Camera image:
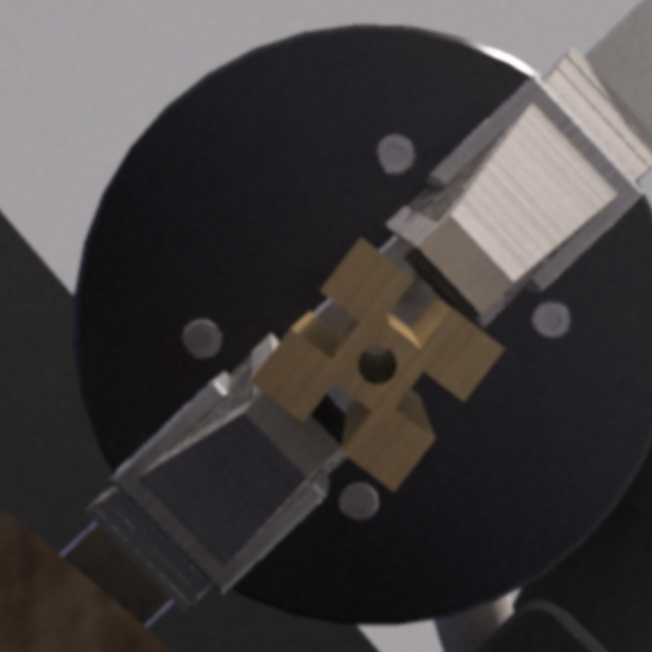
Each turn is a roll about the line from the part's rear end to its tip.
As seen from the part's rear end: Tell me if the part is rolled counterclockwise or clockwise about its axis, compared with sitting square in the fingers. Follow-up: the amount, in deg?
clockwise, 9 degrees
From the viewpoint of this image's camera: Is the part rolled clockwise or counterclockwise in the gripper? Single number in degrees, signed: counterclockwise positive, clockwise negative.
9
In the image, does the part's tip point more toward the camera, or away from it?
toward
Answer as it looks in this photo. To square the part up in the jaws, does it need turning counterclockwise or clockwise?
clockwise
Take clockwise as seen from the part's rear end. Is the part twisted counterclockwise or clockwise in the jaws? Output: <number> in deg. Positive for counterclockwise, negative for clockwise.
-9
